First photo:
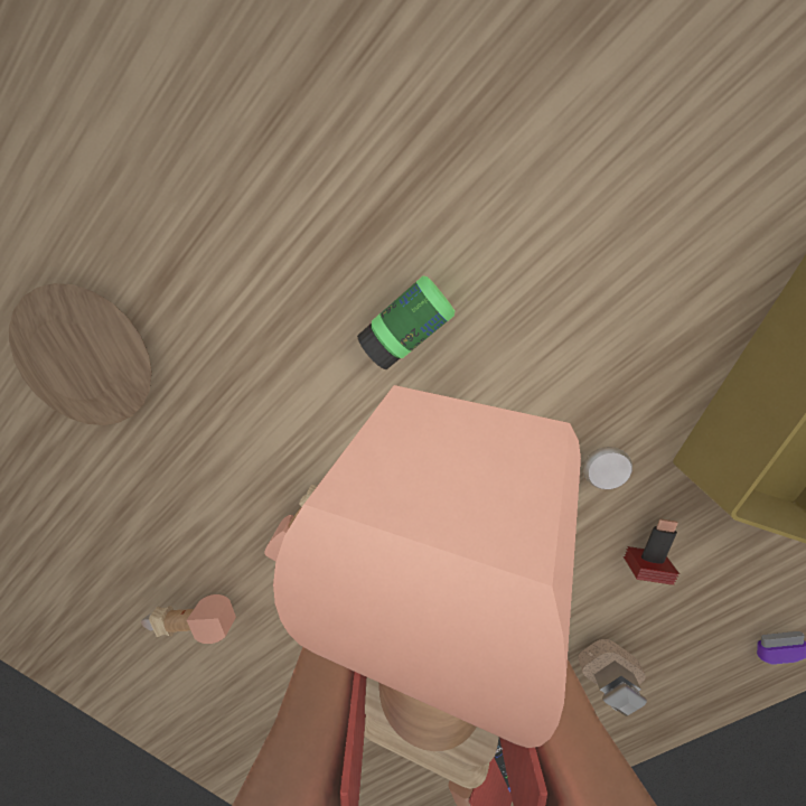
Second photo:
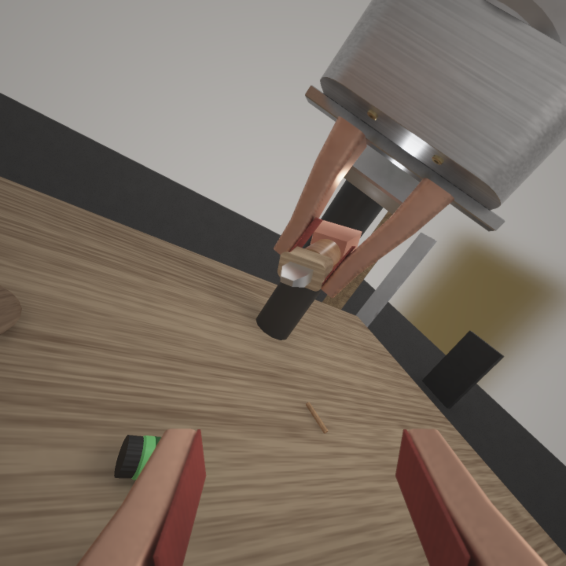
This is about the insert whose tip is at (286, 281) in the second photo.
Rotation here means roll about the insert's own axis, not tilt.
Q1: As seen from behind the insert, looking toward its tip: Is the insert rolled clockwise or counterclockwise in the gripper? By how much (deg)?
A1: Clockwise, 21 degrees

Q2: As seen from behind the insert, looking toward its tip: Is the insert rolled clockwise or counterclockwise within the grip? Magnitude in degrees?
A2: Clockwise, 21 degrees

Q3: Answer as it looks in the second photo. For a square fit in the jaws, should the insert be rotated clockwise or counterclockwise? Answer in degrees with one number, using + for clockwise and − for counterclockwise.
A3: 21

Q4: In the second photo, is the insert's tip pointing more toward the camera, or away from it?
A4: Toward

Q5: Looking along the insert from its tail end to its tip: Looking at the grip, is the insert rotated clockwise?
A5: Yes
